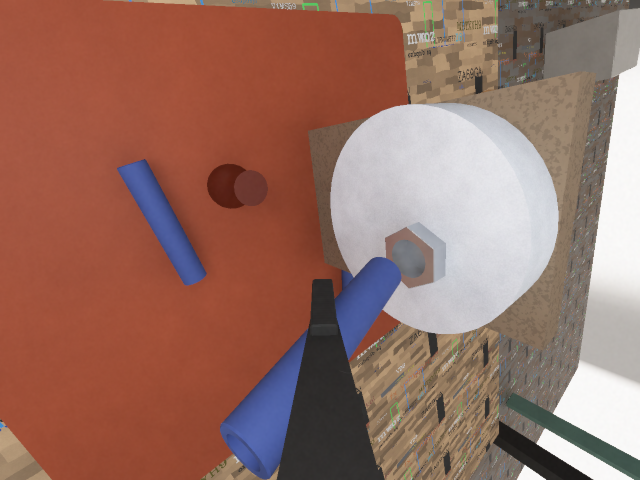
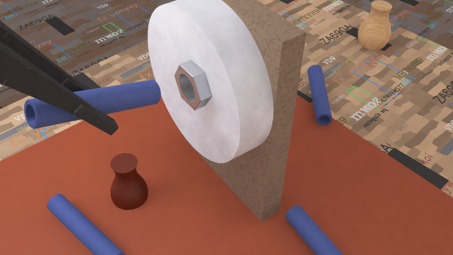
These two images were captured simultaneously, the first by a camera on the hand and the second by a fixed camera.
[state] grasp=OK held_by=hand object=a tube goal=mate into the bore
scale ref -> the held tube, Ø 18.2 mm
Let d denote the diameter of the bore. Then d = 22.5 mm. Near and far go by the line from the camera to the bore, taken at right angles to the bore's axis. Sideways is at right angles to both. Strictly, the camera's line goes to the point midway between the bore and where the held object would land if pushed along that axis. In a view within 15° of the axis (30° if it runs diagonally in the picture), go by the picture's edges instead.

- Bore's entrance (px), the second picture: (186, 87)
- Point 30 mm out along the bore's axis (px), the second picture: (152, 102)
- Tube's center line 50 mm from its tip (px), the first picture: (329, 342)
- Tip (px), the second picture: (153, 92)
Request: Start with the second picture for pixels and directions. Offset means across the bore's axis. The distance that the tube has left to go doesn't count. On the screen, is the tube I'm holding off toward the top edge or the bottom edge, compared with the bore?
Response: top
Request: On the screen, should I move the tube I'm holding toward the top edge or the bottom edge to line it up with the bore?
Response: bottom
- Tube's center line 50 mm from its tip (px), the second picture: (92, 102)
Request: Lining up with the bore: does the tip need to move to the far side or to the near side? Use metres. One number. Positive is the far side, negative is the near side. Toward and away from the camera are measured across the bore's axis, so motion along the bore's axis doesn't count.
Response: 0.002
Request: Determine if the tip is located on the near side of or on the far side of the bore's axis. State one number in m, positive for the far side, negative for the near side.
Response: -0.002
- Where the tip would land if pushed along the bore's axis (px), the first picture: (417, 256)
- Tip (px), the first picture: (383, 273)
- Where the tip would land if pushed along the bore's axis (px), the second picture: (184, 79)
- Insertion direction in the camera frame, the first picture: [0.80, -0.28, 0.53]
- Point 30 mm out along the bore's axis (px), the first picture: (369, 277)
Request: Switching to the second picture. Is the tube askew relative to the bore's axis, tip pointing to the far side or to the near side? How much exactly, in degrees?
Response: Far side, 17 deg
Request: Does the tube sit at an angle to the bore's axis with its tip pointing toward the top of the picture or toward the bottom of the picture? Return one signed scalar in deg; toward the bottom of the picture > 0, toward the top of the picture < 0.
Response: 10
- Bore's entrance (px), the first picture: (407, 258)
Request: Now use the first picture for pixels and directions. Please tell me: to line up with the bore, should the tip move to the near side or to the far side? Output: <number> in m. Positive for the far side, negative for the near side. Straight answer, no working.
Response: 0.007
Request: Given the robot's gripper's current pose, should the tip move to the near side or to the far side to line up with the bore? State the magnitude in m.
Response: Far side, 0.007 m
